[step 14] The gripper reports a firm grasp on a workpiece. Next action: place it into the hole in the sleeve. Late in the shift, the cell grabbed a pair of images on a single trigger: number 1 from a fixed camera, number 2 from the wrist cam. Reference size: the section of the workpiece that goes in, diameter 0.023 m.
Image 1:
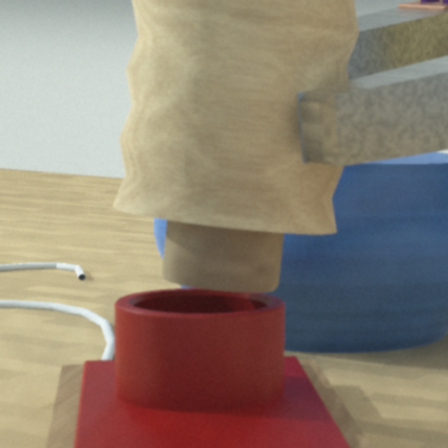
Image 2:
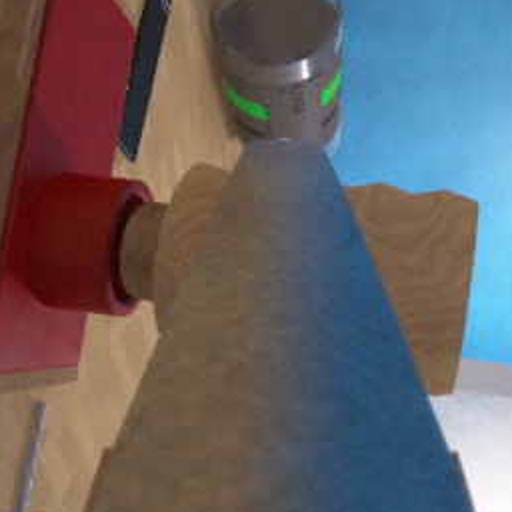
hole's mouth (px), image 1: (201,301)
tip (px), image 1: (220,283)
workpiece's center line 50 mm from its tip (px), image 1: (246,34)
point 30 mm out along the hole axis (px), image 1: (201,151)
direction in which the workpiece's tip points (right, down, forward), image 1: [-0.13, 0.99, 0.11]
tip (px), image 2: (142,249)
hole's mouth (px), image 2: (134,248)
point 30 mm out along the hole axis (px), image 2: (256,264)
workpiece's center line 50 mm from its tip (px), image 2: (354,281)
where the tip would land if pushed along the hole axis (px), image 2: (128,248)
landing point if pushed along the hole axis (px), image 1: (220,300)
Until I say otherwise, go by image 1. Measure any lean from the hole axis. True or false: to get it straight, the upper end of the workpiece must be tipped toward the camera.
True
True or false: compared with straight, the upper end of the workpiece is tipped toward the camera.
False
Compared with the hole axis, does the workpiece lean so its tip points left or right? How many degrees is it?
left, 6 degrees
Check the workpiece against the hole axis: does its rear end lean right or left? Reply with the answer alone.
right
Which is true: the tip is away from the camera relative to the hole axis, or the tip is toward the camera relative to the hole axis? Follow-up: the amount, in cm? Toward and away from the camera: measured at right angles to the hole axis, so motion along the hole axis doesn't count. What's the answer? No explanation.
away, 0.06 cm
